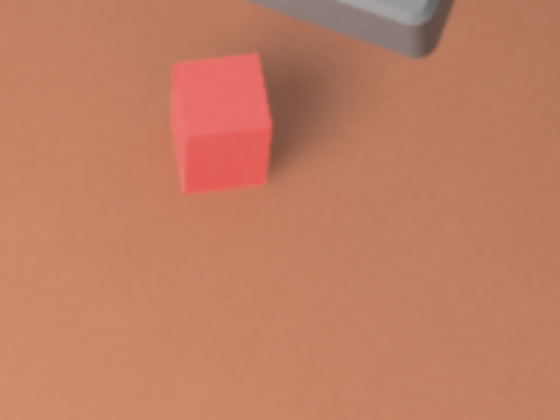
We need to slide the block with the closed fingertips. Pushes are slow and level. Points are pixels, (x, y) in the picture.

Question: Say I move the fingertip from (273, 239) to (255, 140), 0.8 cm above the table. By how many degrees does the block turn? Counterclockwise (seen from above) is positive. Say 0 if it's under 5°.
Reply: 38
